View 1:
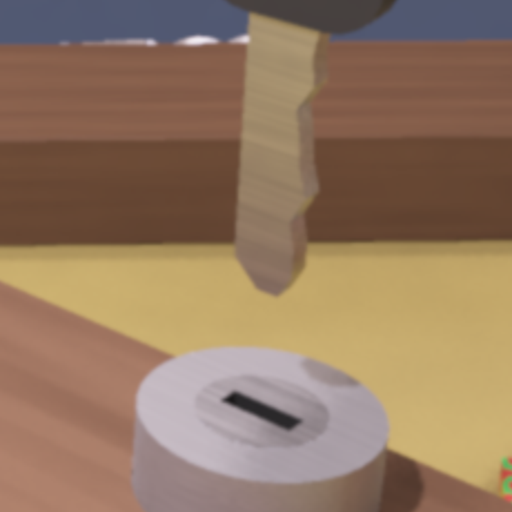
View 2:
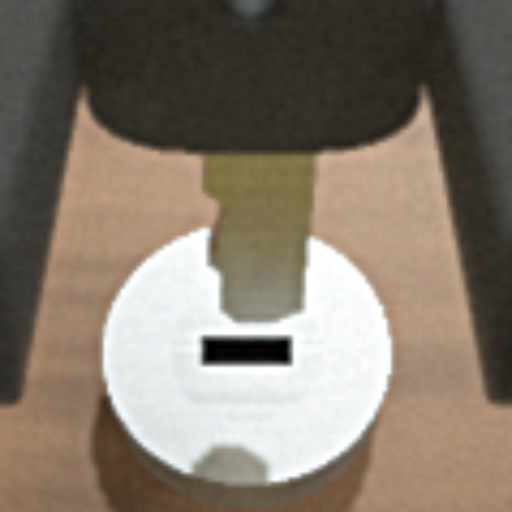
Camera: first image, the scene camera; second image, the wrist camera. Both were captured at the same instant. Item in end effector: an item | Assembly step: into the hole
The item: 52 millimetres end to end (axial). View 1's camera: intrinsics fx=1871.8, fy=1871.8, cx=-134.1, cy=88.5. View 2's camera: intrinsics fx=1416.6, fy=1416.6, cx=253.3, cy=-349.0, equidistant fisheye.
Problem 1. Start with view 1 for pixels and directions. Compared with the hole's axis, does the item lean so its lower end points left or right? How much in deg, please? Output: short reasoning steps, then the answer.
Lower end at (273,288)
30 mm back along its center line: (292,27)
If it were straight, that would be at (298,24)
The difference has a component of 5.9 px left
At about 10.27 px/mm, that's 5.9 / 10.27 = 0.6 mm
Its top leans asin(0.6 / 30) = 1° that way, so its lower end points right
So: 1 degree right

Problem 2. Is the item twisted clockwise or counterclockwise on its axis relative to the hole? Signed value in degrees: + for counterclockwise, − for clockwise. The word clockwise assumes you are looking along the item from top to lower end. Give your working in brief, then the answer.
Across its lower end, its midline runs from (263,284) to (283,292)
Matched to the hole, that would run from (263,284) to (283,292)
So it's rolled about 0°
So: 0

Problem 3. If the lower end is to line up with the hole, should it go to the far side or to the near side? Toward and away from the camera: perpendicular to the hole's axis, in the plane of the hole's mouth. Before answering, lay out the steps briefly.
View 1: lower end at (273,288), hole at (261,410)
View 2: lower end at (254,311), hole at (246,350)
Let g be the gap along the axis, d the offset away from view 1's camera, and s the offset to the right in view 1
s ≈ 0.1 mm
In view 1 it looks 12.9 mm out along the axis: 0.85 g + 0.53 d = 12.9
In view 2 it looks 3.4 mm out along the axis: 0.33 g - 0.83 d - 0.45 s = 3.4
Solving: g = 14.2 mm, d = 1.5 mm
So: Near side
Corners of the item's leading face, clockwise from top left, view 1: (256,289), (270,279), (290,287), (277,297)
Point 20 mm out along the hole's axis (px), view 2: (245,272)
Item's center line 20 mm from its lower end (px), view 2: (253,206)
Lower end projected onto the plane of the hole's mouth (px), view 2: (254,363)
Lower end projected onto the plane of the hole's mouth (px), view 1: (262,403)

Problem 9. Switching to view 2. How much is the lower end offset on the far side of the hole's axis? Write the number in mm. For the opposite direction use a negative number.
-1.4
